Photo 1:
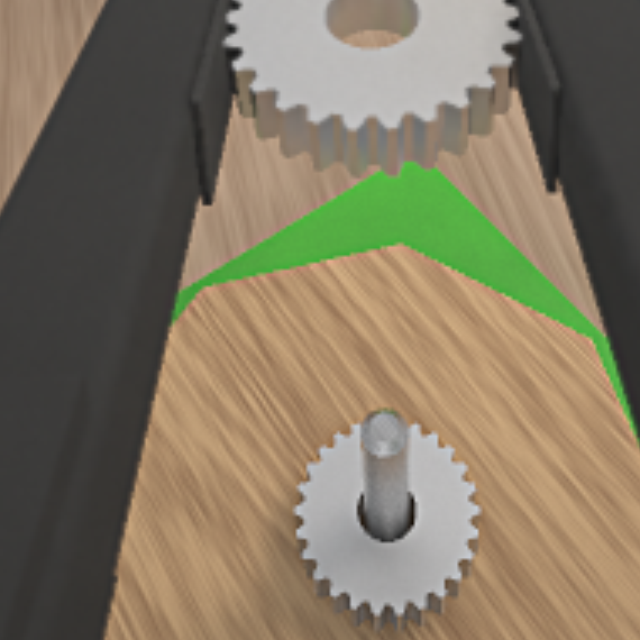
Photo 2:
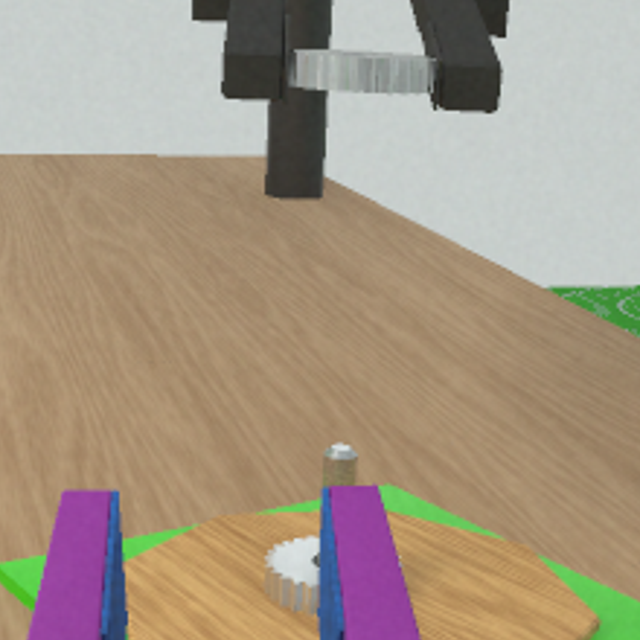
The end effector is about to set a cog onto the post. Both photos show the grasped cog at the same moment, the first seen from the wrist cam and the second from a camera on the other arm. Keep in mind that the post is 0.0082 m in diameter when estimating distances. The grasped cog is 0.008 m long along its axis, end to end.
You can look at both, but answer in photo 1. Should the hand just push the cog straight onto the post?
Yes. It's lined up and straight, so push it straight on.
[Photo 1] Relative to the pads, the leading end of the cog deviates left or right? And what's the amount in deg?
left, 0.2°
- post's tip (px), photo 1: (384, 427)
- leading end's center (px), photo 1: (373, 62)
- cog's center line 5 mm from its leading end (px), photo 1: (372, 31)
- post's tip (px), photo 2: (341, 447)
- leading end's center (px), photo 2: (360, 87)
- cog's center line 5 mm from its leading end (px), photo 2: (361, 65)
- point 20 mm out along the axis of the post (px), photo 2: (345, 367)
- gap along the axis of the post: 86 mm
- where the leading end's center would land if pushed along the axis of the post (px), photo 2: (340, 446)
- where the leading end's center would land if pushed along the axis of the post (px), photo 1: (384, 429)
